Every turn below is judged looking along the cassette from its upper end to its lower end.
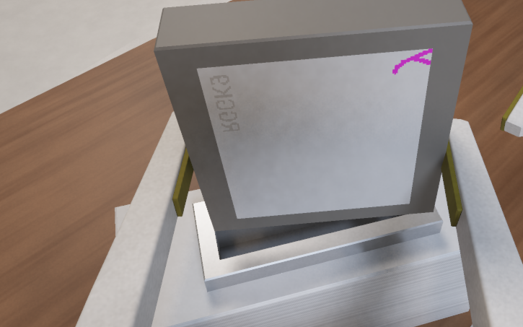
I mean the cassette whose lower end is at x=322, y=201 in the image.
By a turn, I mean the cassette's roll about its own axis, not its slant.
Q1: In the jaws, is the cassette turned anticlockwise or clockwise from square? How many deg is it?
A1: anticlockwise, 6°
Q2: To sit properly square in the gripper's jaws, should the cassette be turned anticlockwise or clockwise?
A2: clockwise
